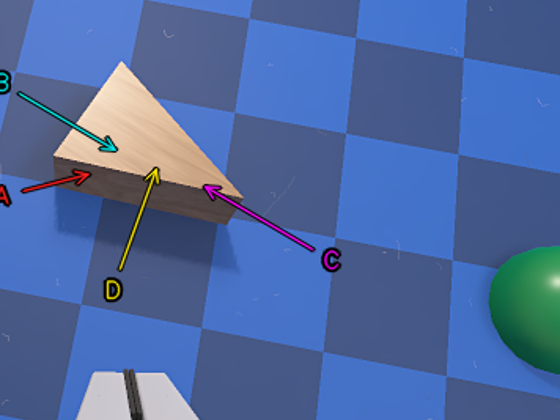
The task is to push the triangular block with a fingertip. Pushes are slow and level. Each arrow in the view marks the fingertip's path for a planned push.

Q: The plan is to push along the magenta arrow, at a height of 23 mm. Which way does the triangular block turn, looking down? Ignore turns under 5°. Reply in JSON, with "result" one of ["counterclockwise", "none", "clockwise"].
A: {"result": "none"}

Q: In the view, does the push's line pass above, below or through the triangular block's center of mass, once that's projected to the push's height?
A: Through it

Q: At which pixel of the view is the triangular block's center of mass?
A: [135, 153]

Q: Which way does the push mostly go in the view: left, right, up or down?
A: left

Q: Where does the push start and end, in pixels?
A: From [312, 249] to [205, 187]
